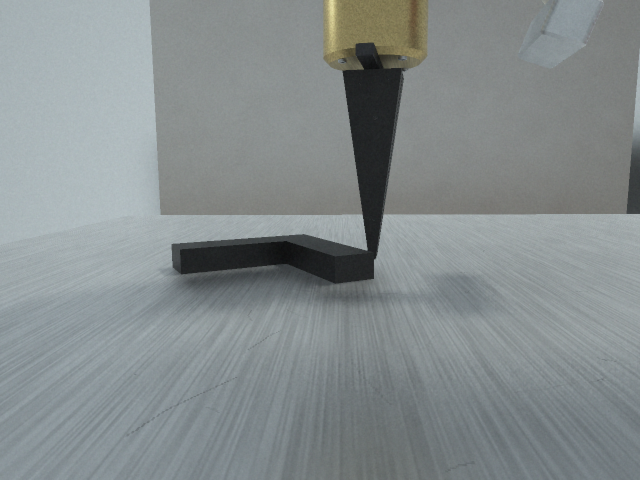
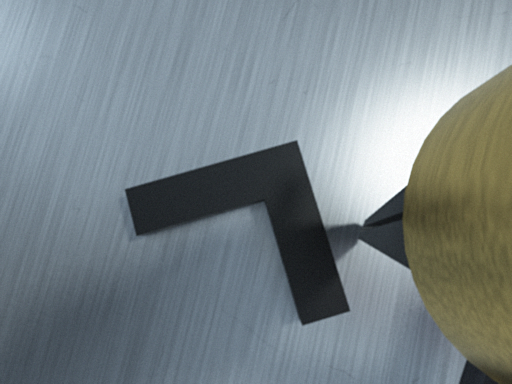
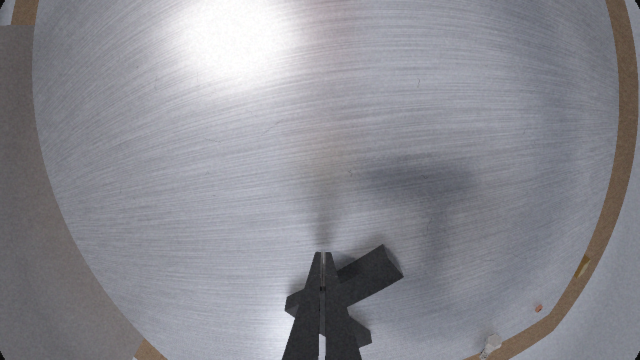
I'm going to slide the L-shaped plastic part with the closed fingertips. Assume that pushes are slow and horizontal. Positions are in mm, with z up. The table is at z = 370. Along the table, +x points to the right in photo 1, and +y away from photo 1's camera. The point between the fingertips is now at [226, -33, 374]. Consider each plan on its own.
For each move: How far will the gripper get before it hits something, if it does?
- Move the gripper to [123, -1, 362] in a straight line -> About 21 mm
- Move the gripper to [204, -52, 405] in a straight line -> All the way
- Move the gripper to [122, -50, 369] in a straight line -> About 16 mm
